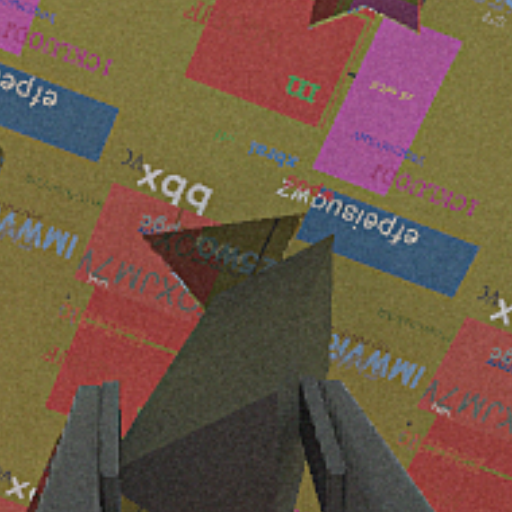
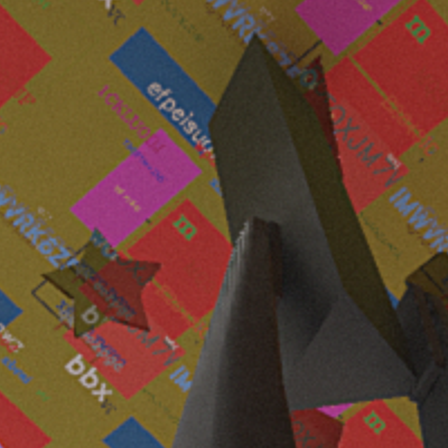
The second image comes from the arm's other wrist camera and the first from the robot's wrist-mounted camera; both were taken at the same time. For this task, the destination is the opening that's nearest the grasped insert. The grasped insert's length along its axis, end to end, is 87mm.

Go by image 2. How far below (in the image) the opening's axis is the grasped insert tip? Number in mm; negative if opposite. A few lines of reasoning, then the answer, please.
Tip at [258, 89], opening at [294, 125]
Gap along the axis ≈ 2.9 mm
Pushed straight in, it lands at [258, 86]
Its miss has a component of 39.0 px toward the top of the picture
Scale that way ≈ 4.78 px/mm
Offset = 39.0 / 4.78 = 8.2 mm
=> -8.2
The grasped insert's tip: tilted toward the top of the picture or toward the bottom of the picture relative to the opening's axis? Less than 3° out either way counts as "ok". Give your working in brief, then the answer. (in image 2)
Tip at [258, 89]
50 mm back along its center line: [300, 220]
If it were straight, that would be at [266, 159]
The difference has a component of 62.9 px toward the bottom of the picture
At about 5.98 px/mm, that's 62.9 / 5.98 = 10.5 mm
Its back end leans asin(10.5 / 50) = 12° that way, so its tip points toward the top of the picture
=> Up
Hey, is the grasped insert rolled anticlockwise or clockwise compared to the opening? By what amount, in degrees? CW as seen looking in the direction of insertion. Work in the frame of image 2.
23° anticlockwise
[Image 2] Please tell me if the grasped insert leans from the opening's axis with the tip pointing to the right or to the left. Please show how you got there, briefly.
Tip at [258, 89]
50 mm back along its center line: [300, 220]
If it were straight, that would be at [266, 159]
The difference has a component of 35.9 px to the right
At about 6.34 px/mm, that's 35.9 / 6.34 = 5.7 mm
Its back end leans asin(5.7 / 50) = 7° that way, so its tip points to the left
=> Left
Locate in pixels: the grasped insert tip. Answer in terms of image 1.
[292, 298]
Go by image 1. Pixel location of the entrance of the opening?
[228, 268]
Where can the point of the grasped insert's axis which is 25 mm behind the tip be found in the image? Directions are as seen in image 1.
[276, 337]
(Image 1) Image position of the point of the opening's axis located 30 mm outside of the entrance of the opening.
[239, 340]
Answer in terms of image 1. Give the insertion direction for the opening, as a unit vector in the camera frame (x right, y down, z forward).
[0.09, -0.39, 0.92]
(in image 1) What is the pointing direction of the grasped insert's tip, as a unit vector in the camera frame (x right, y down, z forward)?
[0.29, -0.24, 0.93]
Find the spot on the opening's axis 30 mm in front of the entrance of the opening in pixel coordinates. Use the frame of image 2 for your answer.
[304, 168]
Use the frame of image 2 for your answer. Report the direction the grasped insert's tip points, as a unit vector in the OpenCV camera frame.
[-0.07, -0.51, 0.85]
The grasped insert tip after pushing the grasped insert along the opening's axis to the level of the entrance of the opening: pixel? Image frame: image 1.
[290, 292]
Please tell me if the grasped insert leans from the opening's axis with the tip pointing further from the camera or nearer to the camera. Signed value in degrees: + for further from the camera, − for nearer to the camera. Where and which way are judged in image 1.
11
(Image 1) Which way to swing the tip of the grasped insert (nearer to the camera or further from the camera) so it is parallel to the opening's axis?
Nearer
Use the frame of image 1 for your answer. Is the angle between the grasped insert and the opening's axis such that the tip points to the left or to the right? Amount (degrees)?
9° right
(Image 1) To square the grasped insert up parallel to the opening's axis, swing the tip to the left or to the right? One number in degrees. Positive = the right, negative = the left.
-9
